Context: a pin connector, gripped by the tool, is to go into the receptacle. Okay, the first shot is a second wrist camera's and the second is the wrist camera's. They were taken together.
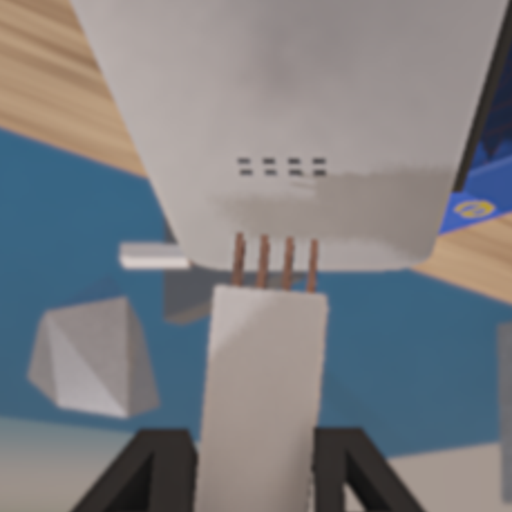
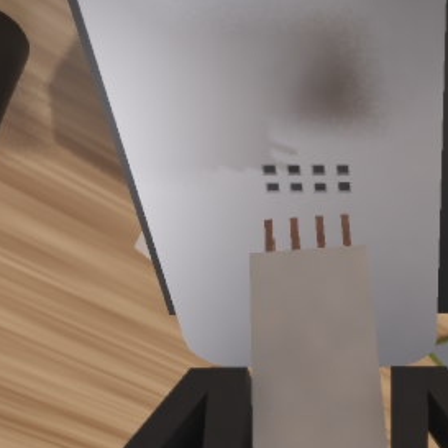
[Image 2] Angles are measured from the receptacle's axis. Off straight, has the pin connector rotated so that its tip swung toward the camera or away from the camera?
Away from the camera
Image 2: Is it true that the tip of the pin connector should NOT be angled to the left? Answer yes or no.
yes
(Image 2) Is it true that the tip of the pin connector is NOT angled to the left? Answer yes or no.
no
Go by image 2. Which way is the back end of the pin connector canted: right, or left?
It's canted right.
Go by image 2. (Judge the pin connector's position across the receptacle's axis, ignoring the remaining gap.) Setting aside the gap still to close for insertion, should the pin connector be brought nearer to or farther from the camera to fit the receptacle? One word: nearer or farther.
farther
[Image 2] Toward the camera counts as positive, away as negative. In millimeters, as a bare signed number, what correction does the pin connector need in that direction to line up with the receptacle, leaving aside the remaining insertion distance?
-0.6
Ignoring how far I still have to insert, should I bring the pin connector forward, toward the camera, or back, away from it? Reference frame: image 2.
I should bring it back.
